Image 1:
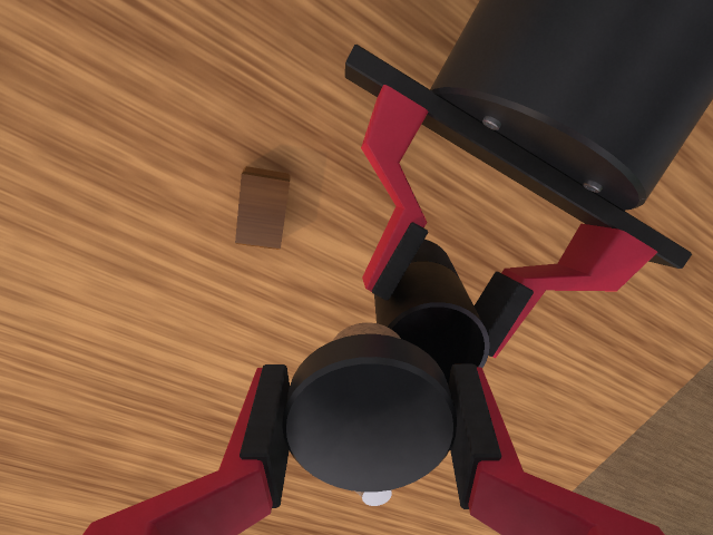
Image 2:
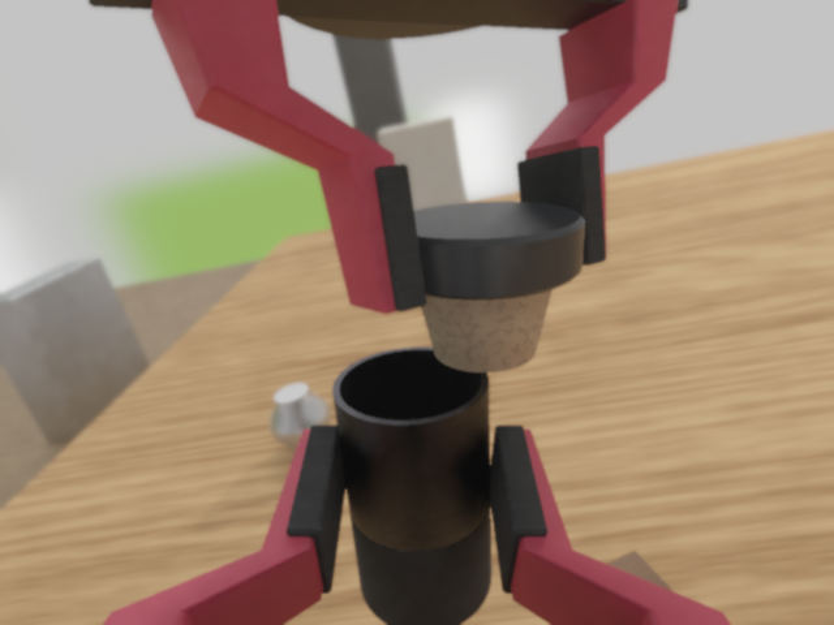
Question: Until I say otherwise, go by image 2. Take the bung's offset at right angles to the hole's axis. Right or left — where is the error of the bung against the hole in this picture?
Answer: Right
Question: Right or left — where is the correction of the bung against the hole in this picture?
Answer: Left
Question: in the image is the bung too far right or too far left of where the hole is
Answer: too far right
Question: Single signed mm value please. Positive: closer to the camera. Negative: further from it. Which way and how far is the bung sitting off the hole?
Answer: -10.7
